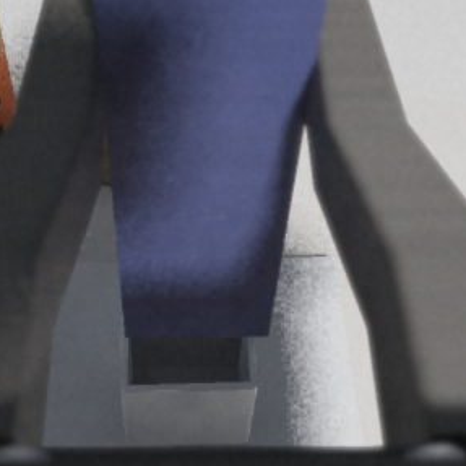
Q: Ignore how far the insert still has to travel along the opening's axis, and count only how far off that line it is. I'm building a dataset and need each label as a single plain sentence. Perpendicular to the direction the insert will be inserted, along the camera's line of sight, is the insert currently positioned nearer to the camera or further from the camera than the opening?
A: It is positioned nearer to the camera.
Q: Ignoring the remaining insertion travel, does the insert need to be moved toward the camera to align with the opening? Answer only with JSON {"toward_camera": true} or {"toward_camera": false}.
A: {"toward_camera": false}
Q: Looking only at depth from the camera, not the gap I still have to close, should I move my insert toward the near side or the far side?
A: Toward the far side.
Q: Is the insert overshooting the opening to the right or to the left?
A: right
